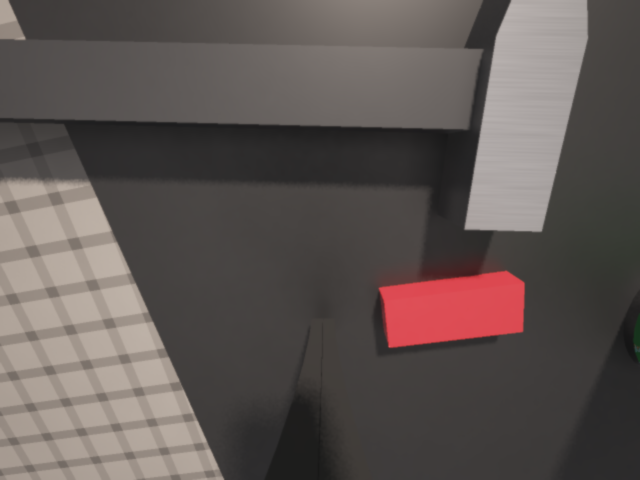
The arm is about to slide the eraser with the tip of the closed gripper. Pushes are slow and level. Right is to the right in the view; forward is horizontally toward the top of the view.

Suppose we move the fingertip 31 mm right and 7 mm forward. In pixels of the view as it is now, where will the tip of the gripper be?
(391, 319)

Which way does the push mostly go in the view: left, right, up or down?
right

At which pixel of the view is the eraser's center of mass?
(448, 309)

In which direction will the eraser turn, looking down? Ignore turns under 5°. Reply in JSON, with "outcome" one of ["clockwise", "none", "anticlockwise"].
{"outcome": "none"}
